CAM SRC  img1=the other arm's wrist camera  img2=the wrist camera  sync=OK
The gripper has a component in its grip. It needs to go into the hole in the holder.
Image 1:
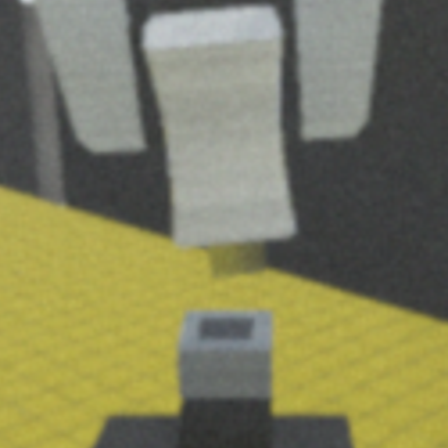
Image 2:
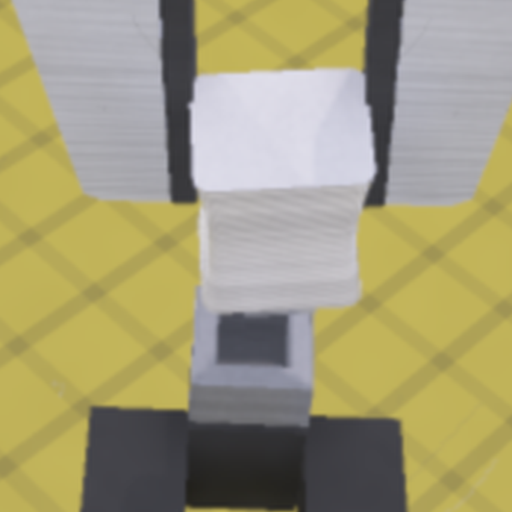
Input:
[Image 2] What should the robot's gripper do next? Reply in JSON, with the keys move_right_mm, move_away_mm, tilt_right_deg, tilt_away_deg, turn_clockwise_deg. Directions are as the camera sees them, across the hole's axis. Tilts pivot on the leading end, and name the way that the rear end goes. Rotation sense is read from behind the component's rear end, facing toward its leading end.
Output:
{"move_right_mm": -1.7, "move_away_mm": 0.4, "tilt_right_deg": 3, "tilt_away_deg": 12, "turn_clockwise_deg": 4}
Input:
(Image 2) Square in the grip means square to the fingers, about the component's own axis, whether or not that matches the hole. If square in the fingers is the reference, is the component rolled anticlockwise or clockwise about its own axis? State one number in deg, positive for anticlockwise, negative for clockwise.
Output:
4
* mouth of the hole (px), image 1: [226, 327]
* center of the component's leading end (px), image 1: [237, 261]
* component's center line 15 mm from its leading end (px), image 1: [225, 145]
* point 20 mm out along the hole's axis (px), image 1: [221, 167]
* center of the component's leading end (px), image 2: [278, 283]
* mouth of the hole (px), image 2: [254, 334]
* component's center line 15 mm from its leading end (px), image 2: [279, 207]
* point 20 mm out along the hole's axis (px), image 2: [269, 199]
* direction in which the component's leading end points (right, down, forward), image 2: [-0.03, 0.47, 0.88]
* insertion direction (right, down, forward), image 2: [-0.09, 0.64, 0.76]
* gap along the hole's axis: 8.8 mm
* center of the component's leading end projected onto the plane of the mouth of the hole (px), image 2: [271, 339]
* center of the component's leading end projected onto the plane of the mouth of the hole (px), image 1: [239, 329]
